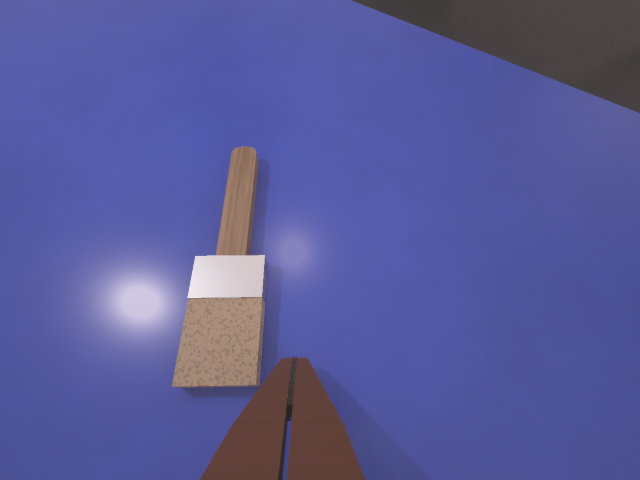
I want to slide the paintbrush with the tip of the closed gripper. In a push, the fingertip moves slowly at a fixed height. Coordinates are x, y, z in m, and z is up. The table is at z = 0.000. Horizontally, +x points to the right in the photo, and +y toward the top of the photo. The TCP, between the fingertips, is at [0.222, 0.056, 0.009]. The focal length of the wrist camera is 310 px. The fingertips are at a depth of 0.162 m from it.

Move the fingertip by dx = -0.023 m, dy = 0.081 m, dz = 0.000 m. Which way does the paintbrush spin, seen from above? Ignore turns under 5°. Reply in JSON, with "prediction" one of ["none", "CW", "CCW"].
{"prediction": "none"}
